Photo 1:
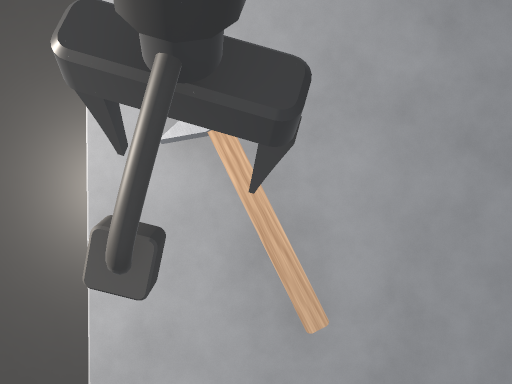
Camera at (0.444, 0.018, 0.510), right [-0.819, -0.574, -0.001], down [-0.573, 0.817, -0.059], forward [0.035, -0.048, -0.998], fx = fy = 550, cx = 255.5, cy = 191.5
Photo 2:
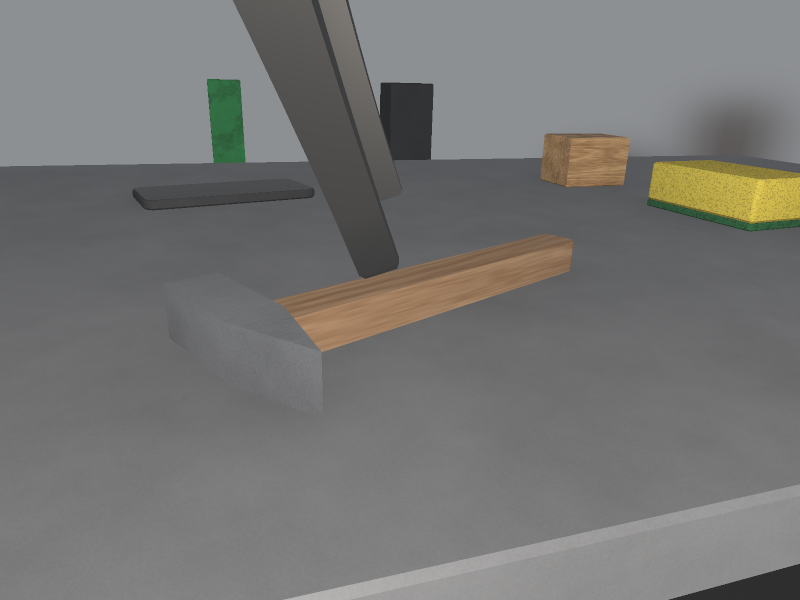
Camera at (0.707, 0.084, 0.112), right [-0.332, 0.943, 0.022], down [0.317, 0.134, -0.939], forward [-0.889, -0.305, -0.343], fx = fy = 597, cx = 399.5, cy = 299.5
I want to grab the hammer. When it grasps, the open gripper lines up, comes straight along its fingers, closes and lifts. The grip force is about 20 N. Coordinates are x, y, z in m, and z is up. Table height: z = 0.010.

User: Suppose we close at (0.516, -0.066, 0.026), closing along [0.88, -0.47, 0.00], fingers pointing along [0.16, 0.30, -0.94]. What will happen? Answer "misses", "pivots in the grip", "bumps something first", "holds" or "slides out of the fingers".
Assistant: holds
